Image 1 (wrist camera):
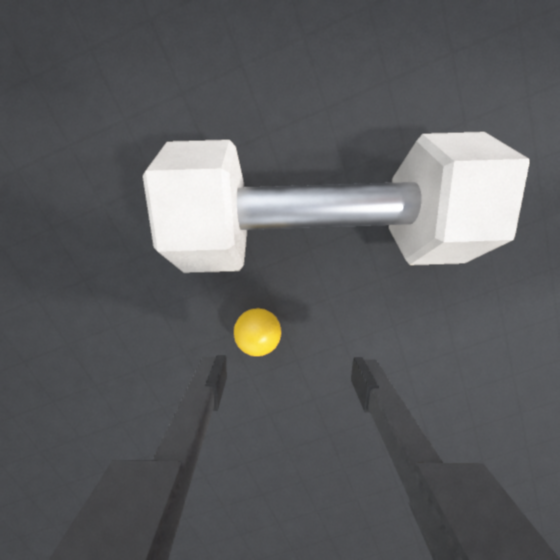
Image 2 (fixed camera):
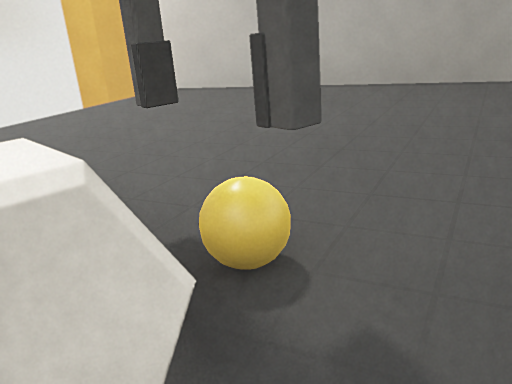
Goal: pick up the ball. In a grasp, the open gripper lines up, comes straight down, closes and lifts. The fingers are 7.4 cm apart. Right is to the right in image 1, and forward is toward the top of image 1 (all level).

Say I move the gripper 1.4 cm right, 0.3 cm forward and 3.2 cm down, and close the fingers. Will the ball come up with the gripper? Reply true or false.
false
